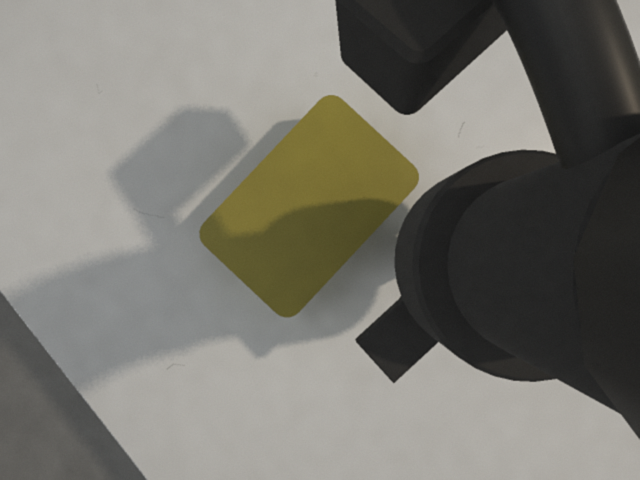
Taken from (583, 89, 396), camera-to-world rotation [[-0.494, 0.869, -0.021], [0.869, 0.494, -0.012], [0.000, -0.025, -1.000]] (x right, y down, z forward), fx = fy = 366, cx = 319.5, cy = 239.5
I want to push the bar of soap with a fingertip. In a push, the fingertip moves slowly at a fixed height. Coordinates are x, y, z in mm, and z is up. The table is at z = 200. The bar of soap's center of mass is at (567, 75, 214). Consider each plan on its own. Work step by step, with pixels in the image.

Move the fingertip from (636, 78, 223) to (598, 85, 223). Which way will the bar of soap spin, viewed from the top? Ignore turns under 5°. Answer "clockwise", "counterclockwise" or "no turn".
Center of mass: (310, 208)
Path: (242, 336) to (297, 273)
Looking along the push, its line passes 16 mm right of the center of mass.
Pushing on the right turns it counterclockwise.
Answer: counterclockwise

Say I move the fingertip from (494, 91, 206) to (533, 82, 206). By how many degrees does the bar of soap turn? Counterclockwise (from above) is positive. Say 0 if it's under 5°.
Center of mass: (310, 208)
Path: (407, 104) to (354, 160)
Looking along the push, its line passes 1 mm right of the center of mass.
That leaves almost no lever to turn it.
Answer: 0

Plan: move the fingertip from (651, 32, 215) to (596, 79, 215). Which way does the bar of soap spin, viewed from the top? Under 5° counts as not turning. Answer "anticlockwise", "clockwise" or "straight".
Center of mass: (310, 208)
Path: (149, 312) to (288, 261)
Looking along the push, its line passes 21 mm right of the center of mass.
Pushing on the right turns it counterclockwise.
Answer: anticlockwise
